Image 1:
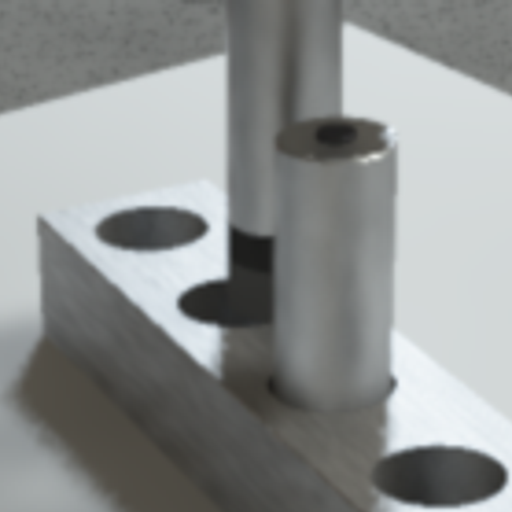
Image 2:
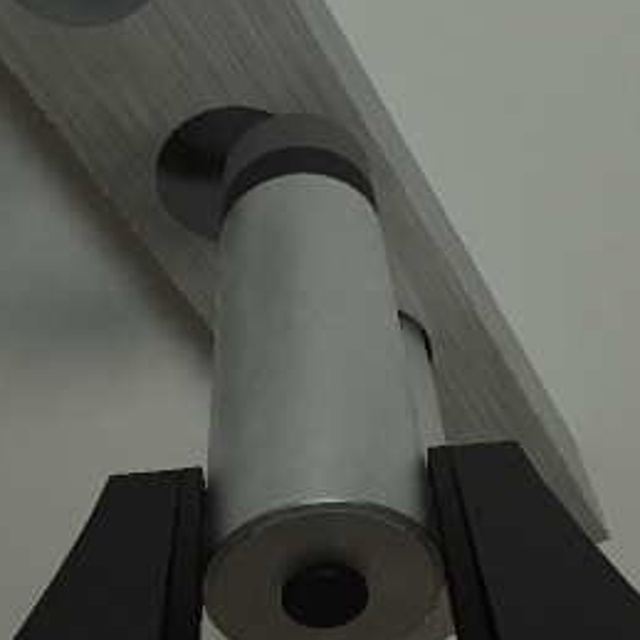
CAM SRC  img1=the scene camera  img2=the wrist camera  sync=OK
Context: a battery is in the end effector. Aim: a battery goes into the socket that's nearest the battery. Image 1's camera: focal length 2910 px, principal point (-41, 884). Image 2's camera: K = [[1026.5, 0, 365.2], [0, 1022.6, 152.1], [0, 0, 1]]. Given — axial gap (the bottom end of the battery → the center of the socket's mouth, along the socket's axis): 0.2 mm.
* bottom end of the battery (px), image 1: (283, 300)
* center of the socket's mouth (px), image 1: (236, 301)
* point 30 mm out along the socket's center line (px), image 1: (236, 150)
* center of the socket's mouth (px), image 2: (236, 177)
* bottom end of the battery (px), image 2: (297, 176)
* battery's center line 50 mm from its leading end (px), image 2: (313, 422)
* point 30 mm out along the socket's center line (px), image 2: (232, 305)
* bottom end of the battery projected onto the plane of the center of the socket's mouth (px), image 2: (297, 175)
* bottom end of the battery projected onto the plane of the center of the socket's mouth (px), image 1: (283, 301)
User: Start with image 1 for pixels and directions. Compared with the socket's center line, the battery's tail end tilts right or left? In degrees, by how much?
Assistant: 0 degrees
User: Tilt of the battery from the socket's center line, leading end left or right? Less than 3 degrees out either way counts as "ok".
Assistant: ok
